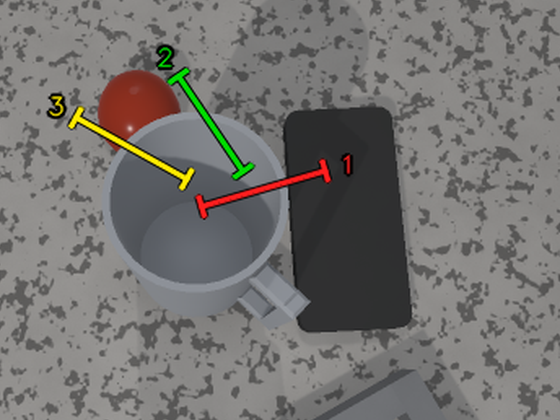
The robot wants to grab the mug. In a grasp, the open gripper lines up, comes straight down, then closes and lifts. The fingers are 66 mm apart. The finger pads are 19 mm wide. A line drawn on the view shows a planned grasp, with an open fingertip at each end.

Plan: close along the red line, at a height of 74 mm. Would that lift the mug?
Yes
